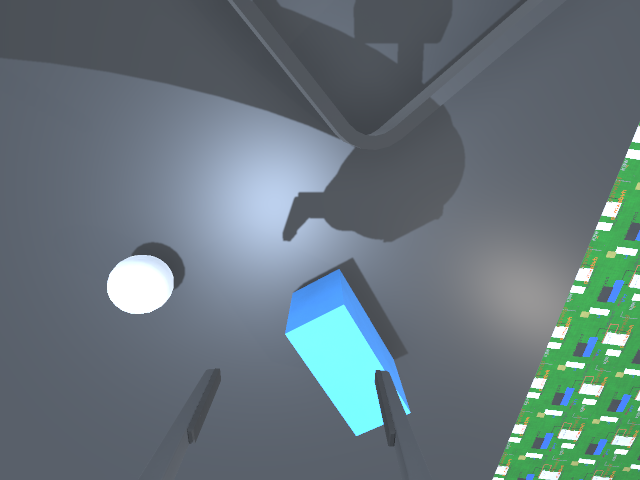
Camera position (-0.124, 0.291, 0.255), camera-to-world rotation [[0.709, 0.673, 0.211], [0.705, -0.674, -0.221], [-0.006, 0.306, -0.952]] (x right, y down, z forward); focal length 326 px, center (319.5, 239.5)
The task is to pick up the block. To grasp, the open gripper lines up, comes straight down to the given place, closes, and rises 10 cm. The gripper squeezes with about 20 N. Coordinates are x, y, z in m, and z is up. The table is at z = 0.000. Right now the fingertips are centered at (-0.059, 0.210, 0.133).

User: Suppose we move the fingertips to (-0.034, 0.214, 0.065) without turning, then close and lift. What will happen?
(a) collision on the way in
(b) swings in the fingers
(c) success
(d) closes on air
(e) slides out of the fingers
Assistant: d

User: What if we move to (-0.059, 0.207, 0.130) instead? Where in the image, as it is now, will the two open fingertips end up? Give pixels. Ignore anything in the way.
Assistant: (217, 374) and (368, 376)

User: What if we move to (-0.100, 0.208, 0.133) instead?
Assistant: (142, 321) and (305, 323)
